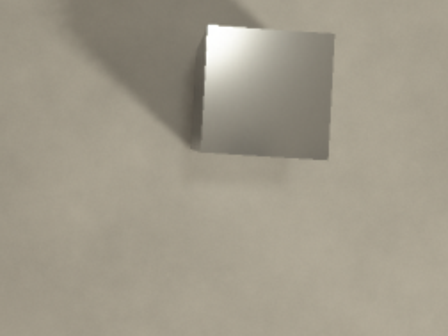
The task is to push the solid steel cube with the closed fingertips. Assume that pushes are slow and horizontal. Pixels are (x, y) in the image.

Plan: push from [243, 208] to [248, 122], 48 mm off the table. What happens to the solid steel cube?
It slides, and turns clockwise by about 10° (seen from above).
